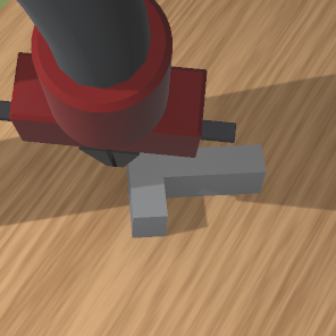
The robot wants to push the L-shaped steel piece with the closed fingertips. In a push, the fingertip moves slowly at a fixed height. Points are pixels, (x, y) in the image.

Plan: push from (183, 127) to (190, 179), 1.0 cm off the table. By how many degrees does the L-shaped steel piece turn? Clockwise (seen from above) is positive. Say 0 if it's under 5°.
10
